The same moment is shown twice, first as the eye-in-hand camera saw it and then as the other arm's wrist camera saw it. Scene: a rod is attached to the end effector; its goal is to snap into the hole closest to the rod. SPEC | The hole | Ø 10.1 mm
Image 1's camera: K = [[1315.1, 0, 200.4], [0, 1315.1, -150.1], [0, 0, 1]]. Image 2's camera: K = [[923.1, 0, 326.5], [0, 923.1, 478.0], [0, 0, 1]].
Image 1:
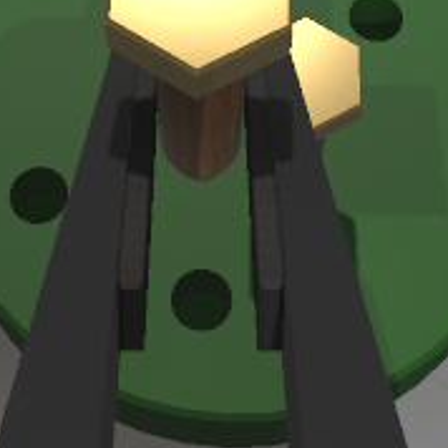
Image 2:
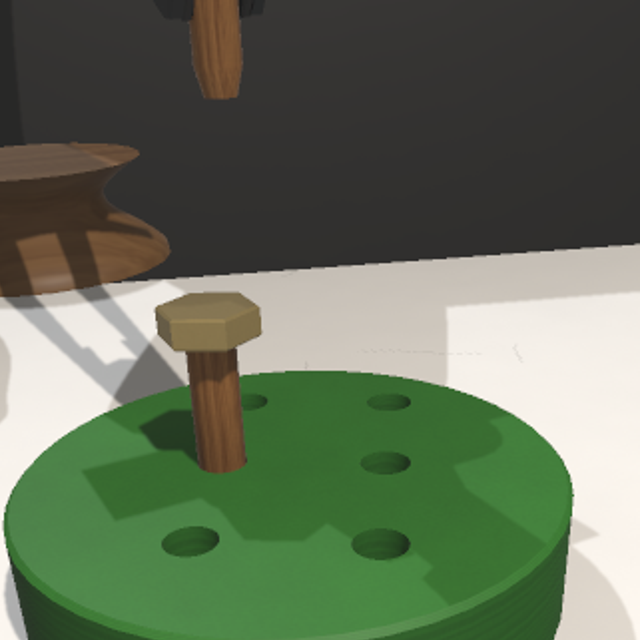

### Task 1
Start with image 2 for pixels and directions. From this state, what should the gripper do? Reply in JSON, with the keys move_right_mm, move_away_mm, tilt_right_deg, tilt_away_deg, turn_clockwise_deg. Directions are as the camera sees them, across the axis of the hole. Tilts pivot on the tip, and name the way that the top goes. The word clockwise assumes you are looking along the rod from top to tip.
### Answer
{"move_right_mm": 0.0, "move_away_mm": 0.0, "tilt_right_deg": 0, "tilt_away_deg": 0, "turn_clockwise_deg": 0}
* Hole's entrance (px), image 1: (201, 299)
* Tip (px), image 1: (200, 155)
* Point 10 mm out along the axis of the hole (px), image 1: (201, 282)
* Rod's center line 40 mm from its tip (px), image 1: (200, 7)
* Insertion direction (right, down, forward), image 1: [0.00, 0.55, 0.83]
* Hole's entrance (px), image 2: (246, 402)
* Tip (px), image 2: (220, 97)
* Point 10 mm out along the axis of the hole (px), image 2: (242, 361)
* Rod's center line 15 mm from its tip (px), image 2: (213, 12)
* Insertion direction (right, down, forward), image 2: [0.04, 0.88, 0.47]
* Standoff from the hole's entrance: 65.7 mm
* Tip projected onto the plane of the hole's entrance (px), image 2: (246, 402)
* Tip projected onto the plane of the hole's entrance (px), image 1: (201, 299)
